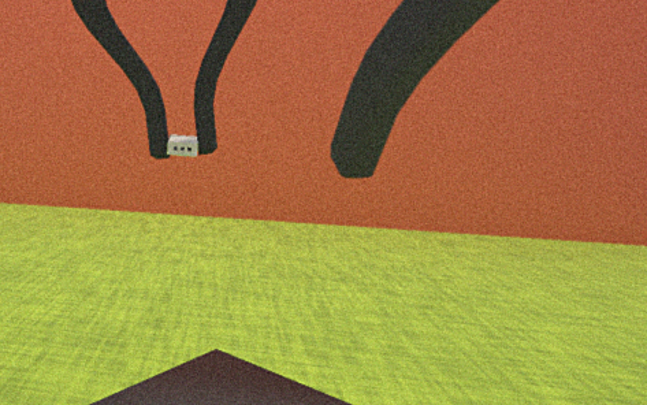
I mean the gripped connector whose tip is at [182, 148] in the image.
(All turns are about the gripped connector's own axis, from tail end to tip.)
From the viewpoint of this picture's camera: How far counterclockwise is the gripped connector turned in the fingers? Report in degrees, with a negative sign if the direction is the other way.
-11
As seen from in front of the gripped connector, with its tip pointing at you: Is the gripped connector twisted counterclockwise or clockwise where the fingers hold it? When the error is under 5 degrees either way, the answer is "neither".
Clockwise
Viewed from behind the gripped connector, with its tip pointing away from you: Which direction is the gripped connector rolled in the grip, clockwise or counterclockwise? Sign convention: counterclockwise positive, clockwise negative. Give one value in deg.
11
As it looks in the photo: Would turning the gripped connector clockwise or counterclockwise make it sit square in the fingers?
Counterclockwise
